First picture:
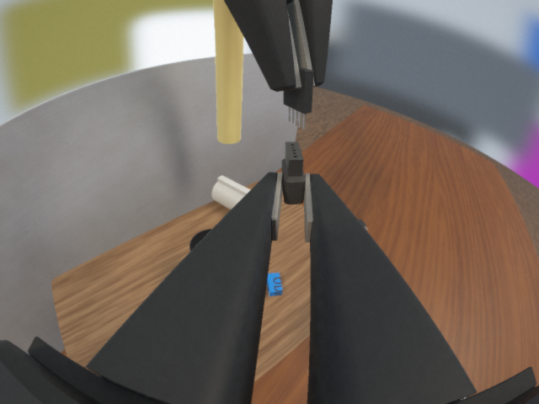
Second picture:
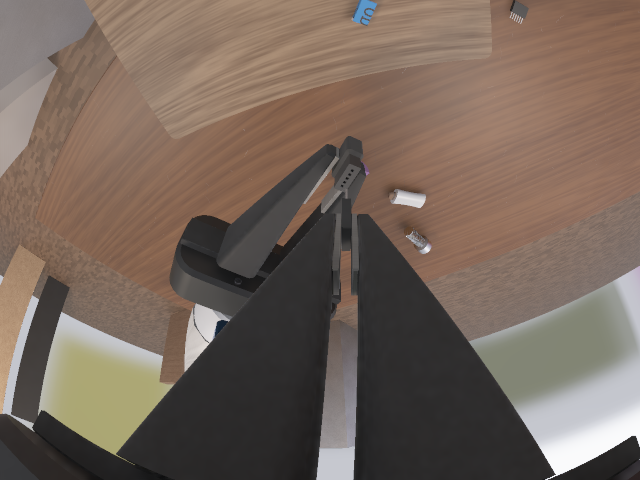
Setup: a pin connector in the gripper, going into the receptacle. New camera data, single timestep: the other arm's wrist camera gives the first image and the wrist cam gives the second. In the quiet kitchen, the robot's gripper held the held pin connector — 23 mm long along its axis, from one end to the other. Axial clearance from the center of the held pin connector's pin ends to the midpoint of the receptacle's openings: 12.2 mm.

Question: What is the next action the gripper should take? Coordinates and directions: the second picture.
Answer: Twist the pin connector 27 deg clockwise, as seen from its rear end. Shift the pin connector 0.14 cm toward the camera. Then slide it straight in.
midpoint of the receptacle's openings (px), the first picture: [293, 150]
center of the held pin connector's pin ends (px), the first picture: [296, 125]
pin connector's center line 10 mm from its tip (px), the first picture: [297, 101]
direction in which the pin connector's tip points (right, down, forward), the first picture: [0.02, 0.76, 0.65]
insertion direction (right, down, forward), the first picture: [0.02, 0.75, 0.66]
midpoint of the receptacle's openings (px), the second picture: [347, 178]
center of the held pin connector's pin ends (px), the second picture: [346, 198]
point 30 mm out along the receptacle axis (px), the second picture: [346, 227]
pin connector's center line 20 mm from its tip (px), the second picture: [346, 234]
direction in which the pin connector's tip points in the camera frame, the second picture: [0.06, -0.77, 0.64]
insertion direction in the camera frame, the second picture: [0.07, -0.77, 0.63]
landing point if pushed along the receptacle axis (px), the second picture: [346, 181]
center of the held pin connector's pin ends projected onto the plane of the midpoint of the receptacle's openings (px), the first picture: [295, 151]
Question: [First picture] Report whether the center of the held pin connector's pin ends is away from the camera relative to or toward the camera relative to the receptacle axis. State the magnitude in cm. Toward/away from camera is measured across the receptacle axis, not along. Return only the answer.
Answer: toward, 0.13 cm
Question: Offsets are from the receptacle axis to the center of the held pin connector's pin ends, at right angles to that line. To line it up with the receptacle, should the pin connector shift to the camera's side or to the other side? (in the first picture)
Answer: the other side
